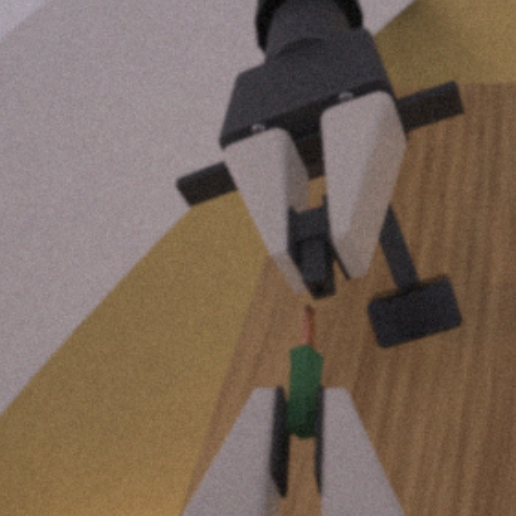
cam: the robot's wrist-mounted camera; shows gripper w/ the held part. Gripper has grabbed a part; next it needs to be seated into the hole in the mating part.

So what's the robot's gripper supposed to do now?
Tilt the part's tail end 3.9 deg right, pivoting on its leading end. Turn it 12.6 deg clockwise, as seen from its tail end. Move the part 3 mm right and 4 mm to the near side. Then push it straight in.
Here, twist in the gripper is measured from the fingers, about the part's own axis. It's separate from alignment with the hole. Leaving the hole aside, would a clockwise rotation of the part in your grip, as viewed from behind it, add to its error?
No
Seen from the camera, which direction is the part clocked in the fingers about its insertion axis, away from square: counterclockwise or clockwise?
counterclockwise
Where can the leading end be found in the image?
(309, 308)
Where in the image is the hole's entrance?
(319, 289)
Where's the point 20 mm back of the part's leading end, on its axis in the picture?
(305, 375)
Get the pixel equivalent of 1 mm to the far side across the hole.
2.7
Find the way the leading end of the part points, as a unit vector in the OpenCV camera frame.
[0.01, -0.62, 0.78]
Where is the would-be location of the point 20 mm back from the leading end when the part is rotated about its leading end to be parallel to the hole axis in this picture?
(311, 373)
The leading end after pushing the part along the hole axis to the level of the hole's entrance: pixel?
(309, 301)
